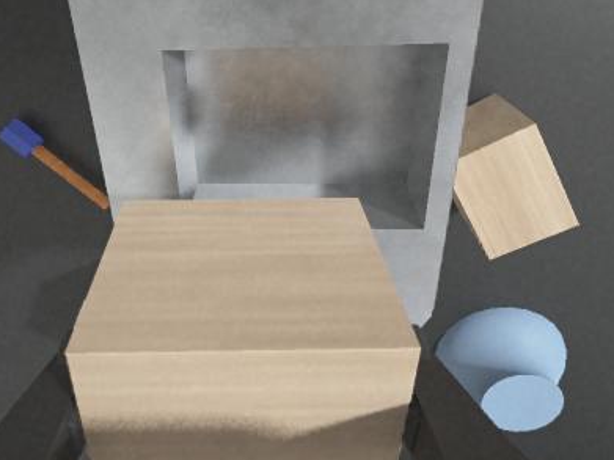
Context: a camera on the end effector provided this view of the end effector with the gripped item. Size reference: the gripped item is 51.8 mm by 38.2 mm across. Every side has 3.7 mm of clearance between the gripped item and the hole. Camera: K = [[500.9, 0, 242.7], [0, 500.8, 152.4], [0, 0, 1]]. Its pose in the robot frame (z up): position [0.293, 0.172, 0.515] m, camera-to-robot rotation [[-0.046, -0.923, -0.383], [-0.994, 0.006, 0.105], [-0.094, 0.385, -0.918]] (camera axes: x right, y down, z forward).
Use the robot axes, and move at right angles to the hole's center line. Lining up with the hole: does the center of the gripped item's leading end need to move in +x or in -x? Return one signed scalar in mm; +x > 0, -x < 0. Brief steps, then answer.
Move right ≈ 11.5 mm, along [-0.09, -1.00, -0.01]
Move away from the camera ≈ -28.7 mm, along [-0.99, 0.09, -0.08]
x: 11.5 × -0.09 + -28.7 × -0.99 = 27.4 mm
Final answer: 27.4
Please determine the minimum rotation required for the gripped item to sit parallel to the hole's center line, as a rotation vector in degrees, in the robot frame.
[-6, -1, 0]
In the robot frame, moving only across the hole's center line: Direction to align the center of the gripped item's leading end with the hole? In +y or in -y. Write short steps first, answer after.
Move right ≈ 11.5 mm, along [-0.09, -1.00, -0.01]
Move away from the camera ≈ -28.7 mm, along [-0.99, 0.09, -0.08]
y: 11.5 × -1.0 + -28.7 × 0.09 = -14.1 mm
Final answer: -y
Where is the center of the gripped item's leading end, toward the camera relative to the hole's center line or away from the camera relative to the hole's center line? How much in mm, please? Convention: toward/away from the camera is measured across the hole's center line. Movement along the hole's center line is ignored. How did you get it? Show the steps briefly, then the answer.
Leading end at (242, 267), hole at (301, 145)
Gap along the axis ≈ 9.5 mm
Pushed straight in, it lands at (245, 242)
Its miss has a component of 100.5 px away from the camera
Scale that way ≈ 3.51 px/mm
Offset = 100.5 / 3.51 = 28.6 mm
Final answer: Away, 28.6 mm
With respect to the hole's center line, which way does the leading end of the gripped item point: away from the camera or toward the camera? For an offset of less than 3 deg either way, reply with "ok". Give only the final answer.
ok
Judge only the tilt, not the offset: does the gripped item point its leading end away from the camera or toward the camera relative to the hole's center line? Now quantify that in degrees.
Away, 2 deg
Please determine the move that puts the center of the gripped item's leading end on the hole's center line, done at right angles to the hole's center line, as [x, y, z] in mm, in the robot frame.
[27.4, -14.1, 2.2]
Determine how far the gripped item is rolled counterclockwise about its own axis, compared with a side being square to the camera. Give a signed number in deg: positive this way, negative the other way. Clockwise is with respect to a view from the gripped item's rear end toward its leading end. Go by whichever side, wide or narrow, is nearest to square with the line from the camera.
0
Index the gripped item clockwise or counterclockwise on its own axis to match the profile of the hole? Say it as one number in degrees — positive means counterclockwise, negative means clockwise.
2
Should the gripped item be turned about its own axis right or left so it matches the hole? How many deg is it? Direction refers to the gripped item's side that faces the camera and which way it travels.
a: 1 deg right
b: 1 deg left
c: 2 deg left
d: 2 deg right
c
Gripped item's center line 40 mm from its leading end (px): (244, 420)
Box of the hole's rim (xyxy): [161, 43, 449, 229]
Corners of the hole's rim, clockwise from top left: (161, 50), (449, 43), (424, 229), (183, 226)
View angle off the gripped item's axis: 39 deg
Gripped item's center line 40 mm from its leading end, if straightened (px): (220, 423)
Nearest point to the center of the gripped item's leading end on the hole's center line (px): (301, 165)
